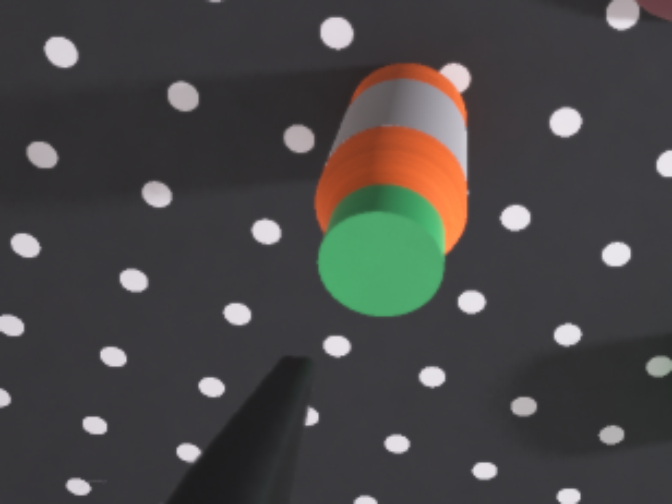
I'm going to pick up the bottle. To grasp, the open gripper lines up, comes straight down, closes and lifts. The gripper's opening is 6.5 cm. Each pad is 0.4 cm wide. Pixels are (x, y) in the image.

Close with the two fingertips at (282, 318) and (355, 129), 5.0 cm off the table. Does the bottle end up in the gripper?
No
